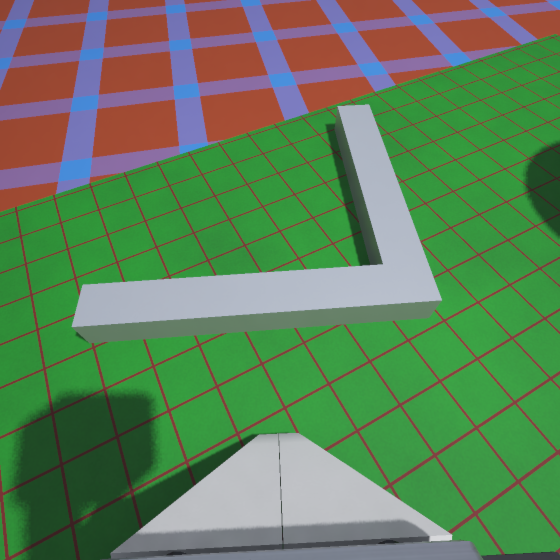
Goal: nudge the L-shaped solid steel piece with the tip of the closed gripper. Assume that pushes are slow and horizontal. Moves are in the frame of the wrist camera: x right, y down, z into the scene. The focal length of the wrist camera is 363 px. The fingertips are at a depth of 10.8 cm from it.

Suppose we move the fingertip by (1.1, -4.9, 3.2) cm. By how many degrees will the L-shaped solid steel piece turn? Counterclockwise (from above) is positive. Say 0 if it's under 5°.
0

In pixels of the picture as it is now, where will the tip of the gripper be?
(308, 275)
